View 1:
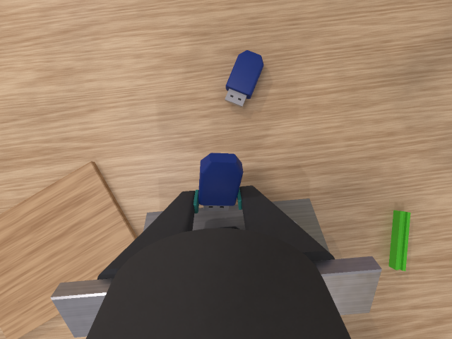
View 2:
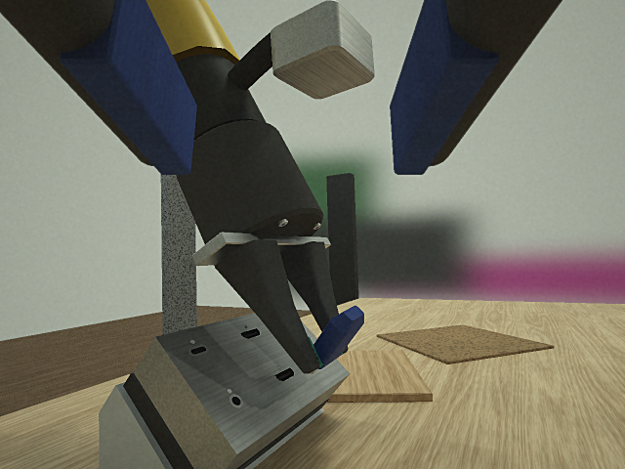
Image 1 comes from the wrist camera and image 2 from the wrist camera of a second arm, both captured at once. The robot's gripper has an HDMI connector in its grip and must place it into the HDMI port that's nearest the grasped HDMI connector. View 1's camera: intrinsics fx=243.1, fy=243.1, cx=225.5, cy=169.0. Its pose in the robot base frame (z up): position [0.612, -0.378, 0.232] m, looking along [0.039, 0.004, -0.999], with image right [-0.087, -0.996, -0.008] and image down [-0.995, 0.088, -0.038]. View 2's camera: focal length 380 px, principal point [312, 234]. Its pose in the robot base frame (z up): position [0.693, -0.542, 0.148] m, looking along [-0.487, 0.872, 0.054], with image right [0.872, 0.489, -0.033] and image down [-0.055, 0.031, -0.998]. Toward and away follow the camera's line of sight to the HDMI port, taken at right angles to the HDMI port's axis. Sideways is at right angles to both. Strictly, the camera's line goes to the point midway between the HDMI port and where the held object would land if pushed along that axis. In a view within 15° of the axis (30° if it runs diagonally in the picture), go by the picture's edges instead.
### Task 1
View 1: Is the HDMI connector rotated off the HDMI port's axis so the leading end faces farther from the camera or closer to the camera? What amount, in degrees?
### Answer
farther, 1.5 degrees

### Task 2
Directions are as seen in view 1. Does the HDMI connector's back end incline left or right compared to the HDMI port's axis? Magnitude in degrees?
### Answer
right, 10.1 degrees

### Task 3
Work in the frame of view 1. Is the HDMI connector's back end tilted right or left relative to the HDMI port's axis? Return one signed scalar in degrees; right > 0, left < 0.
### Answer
+10.1

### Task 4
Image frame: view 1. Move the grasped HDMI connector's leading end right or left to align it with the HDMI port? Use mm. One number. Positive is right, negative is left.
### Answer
+4.8

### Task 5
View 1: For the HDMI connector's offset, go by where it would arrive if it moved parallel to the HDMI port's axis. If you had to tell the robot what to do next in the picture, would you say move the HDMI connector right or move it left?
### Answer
I'd say move it right.

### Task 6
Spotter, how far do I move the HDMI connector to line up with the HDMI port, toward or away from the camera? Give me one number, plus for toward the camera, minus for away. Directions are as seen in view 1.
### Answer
+8.5 mm
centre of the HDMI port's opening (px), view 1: [227, 230]
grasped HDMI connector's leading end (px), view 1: [215, 208]
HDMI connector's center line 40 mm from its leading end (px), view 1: [222, 158]
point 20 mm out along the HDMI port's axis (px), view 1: [224, 211]
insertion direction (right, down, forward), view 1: [0.06, 0.69, 0.72]
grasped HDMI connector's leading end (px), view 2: [314, 367]
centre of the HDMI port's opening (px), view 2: [285, 374]
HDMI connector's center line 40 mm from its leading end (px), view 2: [353, 313]
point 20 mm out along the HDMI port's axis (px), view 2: [306, 348]
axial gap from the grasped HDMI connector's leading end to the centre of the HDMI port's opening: 12.7 mm
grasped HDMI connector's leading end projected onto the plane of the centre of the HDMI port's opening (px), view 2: [301, 383]
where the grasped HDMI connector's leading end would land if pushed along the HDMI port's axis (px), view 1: [217, 219]
